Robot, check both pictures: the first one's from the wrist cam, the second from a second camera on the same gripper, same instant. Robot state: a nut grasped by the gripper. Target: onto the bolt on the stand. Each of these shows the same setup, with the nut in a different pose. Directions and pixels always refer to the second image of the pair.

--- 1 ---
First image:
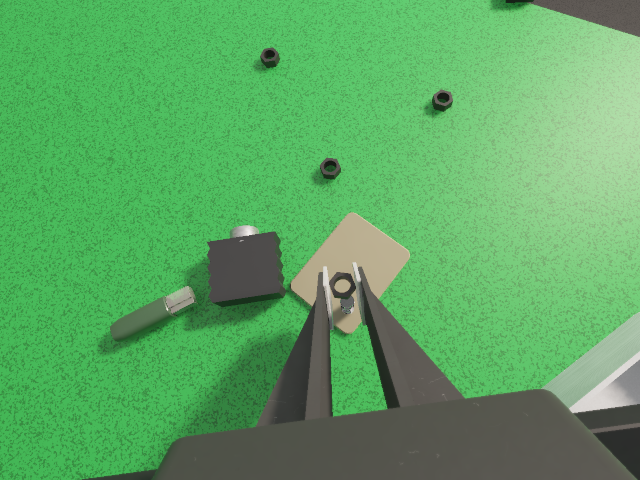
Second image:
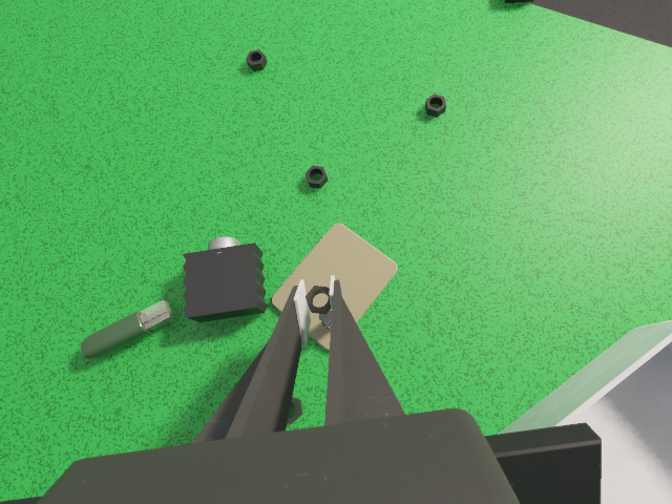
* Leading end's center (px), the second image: (321, 301)

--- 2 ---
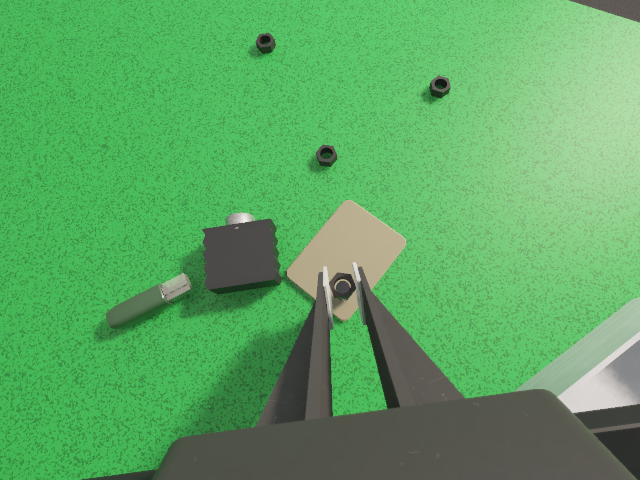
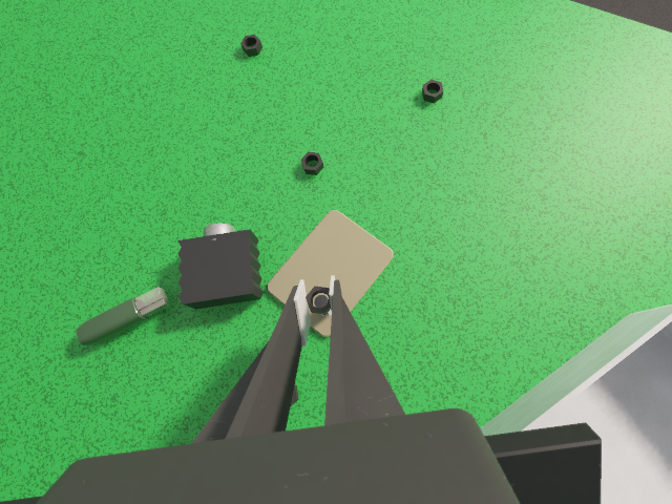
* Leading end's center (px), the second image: (321, 301)
